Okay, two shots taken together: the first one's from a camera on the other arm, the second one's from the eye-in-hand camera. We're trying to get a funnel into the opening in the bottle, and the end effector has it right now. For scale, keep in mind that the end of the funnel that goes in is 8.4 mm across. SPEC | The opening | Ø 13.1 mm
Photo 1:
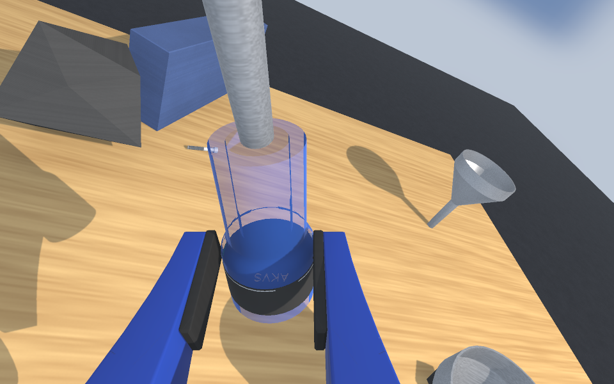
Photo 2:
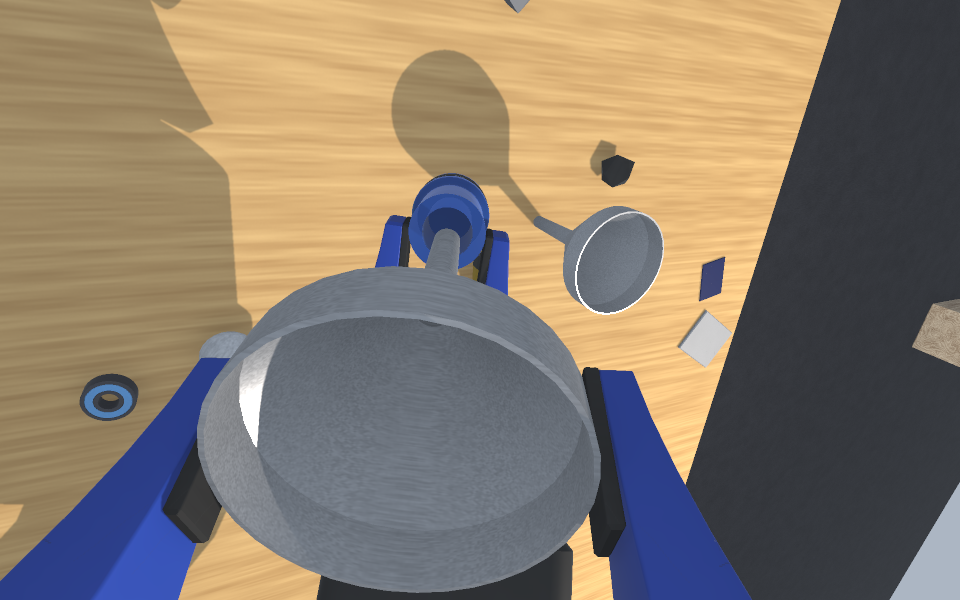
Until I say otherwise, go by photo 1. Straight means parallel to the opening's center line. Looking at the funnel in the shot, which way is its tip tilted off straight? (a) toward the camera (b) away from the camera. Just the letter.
b

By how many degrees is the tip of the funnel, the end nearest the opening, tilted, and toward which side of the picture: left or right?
3° to the right

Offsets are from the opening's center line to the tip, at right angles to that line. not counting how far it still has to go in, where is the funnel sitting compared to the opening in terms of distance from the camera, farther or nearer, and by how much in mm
nearer, 1.8 mm

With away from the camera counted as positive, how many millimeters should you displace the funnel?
1.8 mm

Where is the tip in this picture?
(256, 136)

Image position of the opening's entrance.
(257, 139)

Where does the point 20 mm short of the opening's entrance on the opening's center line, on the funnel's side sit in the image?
(245, 31)

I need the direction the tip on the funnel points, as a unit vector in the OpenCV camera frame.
[0.01, 0.62, 0.78]

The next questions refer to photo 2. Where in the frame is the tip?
(447, 240)

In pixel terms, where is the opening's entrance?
(447, 232)

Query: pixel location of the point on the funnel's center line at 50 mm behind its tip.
(423, 359)

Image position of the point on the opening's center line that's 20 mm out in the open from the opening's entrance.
(444, 248)

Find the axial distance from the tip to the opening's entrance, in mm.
1.5 mm

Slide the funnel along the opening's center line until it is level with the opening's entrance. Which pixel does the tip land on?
(447, 239)

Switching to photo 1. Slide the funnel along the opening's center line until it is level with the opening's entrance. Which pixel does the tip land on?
(257, 143)
